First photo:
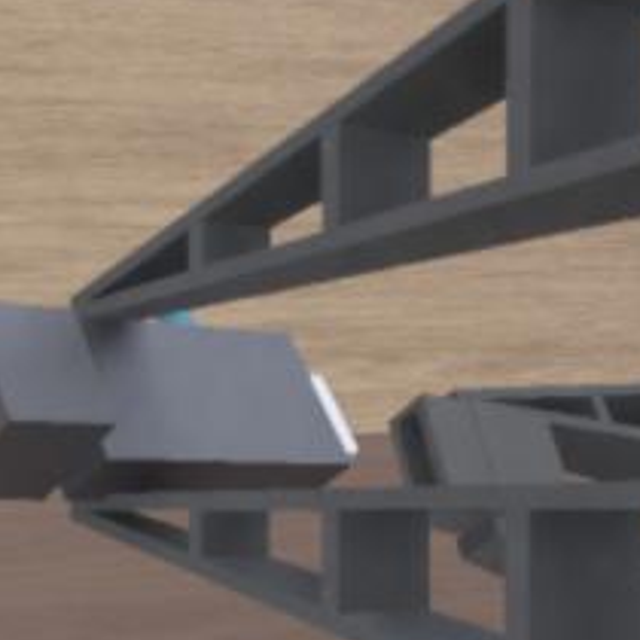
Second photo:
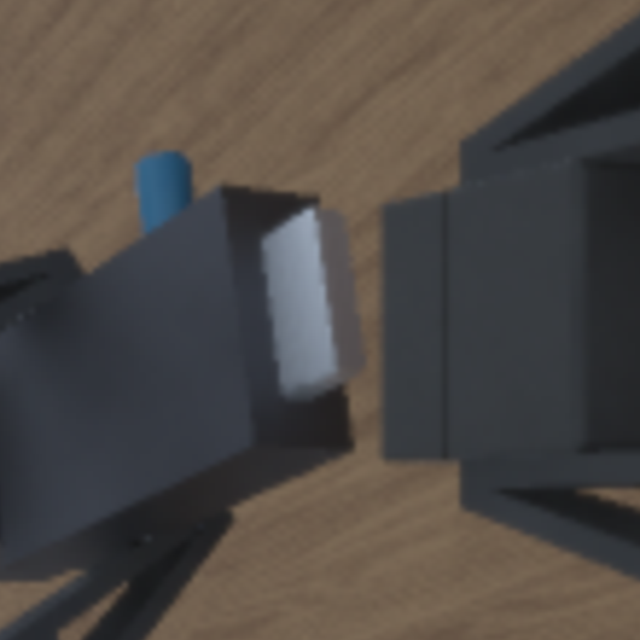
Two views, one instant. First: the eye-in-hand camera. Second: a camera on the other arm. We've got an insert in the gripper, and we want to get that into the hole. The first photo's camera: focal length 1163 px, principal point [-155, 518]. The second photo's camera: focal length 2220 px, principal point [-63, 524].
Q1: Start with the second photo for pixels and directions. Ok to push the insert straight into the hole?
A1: No. Swing the insert's rear end 13° up in the image and 8° away from the camera, pivoting on its tip. Shift the insert 5 mm down in the image and 2 mm towards the camera. Then push it straight in.
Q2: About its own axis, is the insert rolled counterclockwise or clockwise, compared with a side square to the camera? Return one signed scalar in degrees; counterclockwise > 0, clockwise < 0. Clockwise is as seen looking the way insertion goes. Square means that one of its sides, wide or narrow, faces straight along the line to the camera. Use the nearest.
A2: 28
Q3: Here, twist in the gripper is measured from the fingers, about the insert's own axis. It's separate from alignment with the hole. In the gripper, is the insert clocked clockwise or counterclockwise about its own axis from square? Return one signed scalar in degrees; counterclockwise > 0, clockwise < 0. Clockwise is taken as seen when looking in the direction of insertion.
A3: 31
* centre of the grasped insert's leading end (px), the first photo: [331, 419]
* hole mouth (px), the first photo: [417, 458]
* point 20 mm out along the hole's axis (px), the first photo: [304, 434]
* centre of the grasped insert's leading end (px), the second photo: [340, 288]
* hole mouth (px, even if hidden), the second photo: [423, 334]
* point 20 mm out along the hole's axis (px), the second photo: [289, 352]
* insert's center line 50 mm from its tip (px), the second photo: [44, 453]
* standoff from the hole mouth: 13 mm
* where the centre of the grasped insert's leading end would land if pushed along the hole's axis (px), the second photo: [434, 271]
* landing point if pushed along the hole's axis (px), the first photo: [406, 435]
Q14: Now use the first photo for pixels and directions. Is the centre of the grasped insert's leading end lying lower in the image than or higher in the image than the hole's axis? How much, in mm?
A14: higher, 3 mm
